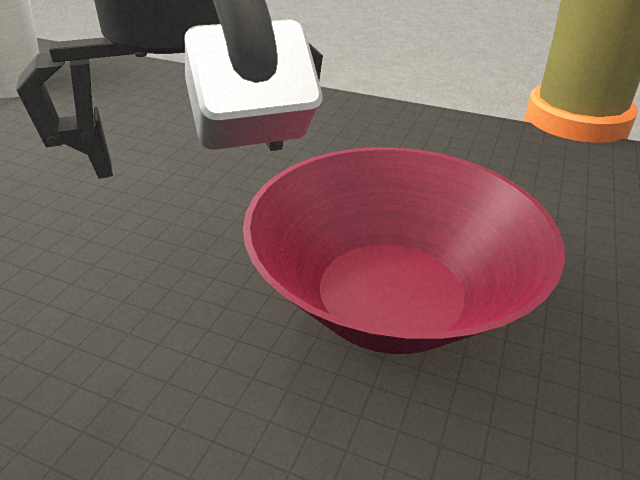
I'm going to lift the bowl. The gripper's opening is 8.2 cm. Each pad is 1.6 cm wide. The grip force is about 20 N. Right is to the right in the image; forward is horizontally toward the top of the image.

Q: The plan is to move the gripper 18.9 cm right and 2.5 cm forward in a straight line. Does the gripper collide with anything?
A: No.
